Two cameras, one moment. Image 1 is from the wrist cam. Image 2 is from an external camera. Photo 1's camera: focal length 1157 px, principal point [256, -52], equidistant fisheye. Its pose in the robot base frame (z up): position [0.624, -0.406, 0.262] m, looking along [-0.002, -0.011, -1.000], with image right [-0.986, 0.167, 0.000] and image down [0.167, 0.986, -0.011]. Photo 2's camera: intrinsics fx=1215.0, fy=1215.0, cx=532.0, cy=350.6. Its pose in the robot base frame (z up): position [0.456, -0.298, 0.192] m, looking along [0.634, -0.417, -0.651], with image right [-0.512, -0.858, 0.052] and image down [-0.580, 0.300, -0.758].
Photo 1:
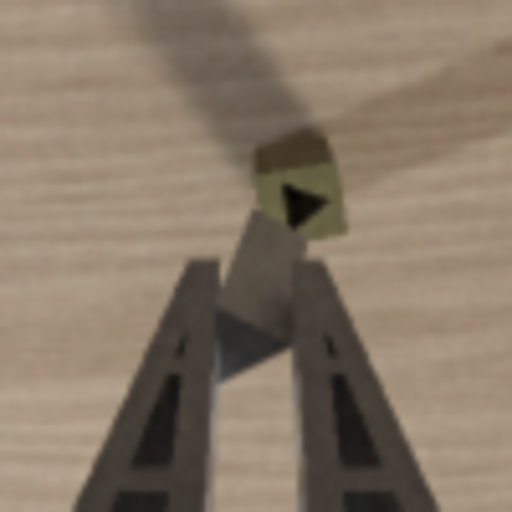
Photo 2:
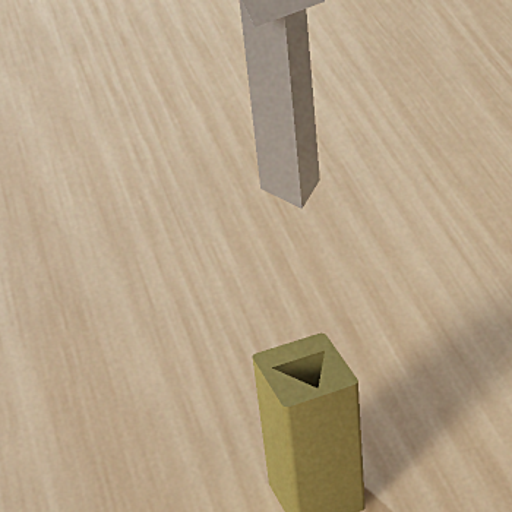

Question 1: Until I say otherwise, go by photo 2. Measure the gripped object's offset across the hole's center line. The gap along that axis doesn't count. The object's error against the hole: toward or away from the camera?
Away

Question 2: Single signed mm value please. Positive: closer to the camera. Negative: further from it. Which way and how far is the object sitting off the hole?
-6.6

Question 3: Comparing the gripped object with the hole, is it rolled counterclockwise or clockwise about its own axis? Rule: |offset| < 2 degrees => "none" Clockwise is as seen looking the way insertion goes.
Clockwise

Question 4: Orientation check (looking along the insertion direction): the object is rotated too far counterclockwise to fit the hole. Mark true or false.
False

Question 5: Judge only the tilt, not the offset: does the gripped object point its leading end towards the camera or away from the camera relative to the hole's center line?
Towards
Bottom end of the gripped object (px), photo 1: [271, 237]
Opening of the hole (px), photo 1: [300, 205]
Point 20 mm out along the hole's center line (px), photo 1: [305, 228]
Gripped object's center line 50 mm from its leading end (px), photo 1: [246, 326]
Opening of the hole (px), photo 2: [304, 368]
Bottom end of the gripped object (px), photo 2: [294, 192]
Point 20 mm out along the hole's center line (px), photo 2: [297, 285]
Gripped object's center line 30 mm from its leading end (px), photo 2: [278, 28]
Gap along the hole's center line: 35.7 mm
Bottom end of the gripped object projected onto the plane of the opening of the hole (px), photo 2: [308, 346]
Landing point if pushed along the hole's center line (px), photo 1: [269, 195]
